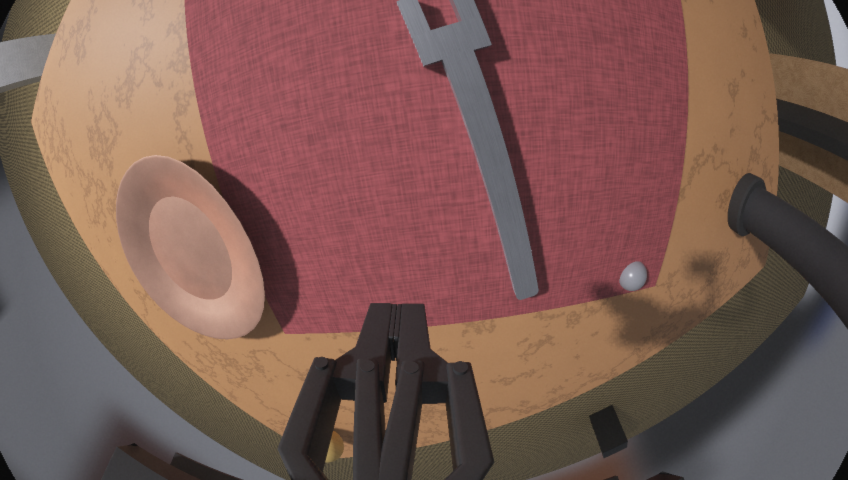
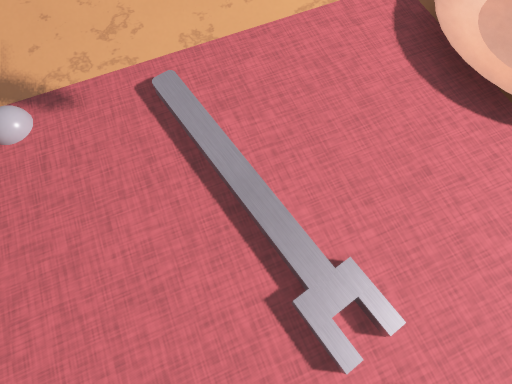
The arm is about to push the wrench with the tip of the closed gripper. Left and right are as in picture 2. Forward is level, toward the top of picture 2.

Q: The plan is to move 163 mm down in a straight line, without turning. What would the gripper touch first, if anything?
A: The table
